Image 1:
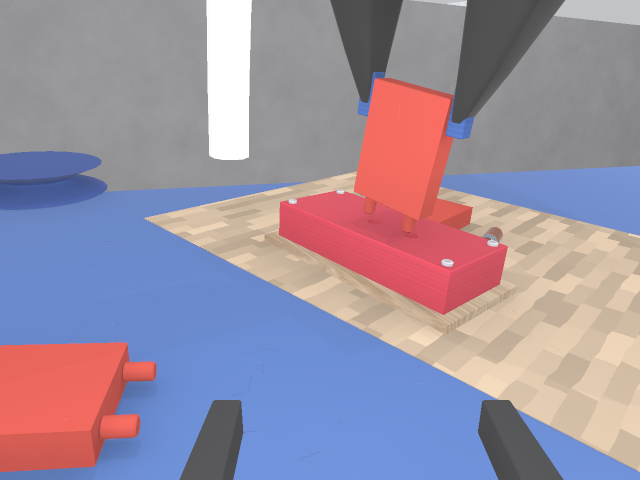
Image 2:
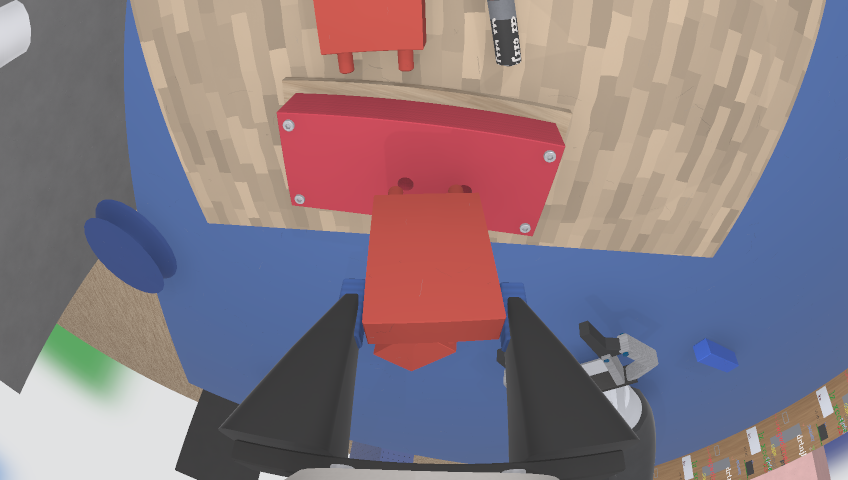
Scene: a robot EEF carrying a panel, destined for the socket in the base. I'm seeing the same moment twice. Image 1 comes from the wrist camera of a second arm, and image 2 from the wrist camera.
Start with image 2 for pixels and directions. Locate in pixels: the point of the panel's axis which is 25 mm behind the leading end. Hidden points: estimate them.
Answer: (428, 230)

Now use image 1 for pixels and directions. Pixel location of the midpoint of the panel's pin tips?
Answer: (387, 220)

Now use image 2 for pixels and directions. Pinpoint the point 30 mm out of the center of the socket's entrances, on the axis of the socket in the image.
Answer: (428, 235)

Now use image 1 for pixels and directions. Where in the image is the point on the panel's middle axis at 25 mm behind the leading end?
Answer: (397, 177)

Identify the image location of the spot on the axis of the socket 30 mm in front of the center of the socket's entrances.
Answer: (398, 173)

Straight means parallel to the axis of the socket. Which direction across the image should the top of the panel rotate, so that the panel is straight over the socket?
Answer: Left

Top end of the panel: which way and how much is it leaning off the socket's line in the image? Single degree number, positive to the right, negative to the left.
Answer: 6°

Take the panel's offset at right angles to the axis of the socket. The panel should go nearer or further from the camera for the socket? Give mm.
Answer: Nearer, 2.5 mm.

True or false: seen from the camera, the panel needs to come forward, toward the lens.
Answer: True

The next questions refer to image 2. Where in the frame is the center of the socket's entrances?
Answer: (434, 187)

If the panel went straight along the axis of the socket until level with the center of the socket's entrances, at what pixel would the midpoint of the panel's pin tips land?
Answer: (426, 186)

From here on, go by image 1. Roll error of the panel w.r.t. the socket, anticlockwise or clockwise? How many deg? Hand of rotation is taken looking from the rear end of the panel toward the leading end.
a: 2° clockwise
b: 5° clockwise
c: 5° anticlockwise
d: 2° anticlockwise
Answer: c

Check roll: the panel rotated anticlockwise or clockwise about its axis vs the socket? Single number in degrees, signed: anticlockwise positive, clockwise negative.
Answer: 5

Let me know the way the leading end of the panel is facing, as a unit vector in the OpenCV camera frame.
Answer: [-0.15, 0.88, 0.45]

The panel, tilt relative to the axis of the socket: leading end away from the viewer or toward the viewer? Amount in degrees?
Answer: 5° away

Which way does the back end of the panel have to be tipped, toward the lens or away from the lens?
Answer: Away from the lens

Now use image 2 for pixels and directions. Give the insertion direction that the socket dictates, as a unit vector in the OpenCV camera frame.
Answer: [0.10, -0.70, 0.71]

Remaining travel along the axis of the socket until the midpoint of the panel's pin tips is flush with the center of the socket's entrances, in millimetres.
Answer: 3.1 mm

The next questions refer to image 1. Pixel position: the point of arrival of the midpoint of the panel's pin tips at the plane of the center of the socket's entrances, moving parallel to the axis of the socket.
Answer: (386, 226)

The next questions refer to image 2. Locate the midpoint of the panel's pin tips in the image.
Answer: (425, 190)

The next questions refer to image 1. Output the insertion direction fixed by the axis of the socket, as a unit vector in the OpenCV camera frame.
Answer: [-0.05, 0.93, 0.37]

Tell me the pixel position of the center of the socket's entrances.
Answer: (391, 228)
